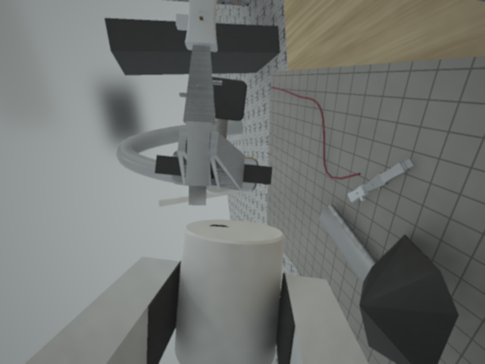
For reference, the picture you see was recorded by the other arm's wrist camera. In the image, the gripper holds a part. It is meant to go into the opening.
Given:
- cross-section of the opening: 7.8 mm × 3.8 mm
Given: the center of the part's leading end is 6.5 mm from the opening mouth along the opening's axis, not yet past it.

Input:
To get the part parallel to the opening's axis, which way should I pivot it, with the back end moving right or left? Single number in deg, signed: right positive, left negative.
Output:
+3
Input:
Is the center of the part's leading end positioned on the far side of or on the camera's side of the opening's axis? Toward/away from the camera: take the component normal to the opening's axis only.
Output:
far side
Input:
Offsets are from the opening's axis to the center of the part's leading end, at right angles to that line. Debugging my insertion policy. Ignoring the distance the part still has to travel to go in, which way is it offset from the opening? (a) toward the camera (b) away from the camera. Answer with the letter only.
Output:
b
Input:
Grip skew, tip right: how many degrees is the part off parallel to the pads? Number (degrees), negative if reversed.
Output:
+4
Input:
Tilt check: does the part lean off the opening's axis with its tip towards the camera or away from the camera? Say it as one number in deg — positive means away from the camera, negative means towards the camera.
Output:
+5
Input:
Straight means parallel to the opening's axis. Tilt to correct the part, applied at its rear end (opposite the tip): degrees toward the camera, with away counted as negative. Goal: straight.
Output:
-5°
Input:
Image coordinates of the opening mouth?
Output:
(219, 225)
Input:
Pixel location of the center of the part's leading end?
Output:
(197, 204)
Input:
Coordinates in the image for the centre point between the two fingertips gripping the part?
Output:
(198, 141)
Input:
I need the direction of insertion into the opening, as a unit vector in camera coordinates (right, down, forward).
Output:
[-0.08, 1.00, 0.00]
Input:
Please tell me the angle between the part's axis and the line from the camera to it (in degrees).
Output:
79 degrees
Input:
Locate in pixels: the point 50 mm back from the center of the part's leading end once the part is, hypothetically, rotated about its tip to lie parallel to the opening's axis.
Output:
(207, 80)
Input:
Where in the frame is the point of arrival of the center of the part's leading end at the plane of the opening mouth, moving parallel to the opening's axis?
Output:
(196, 220)
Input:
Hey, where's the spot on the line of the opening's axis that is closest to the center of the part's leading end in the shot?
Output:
(220, 208)
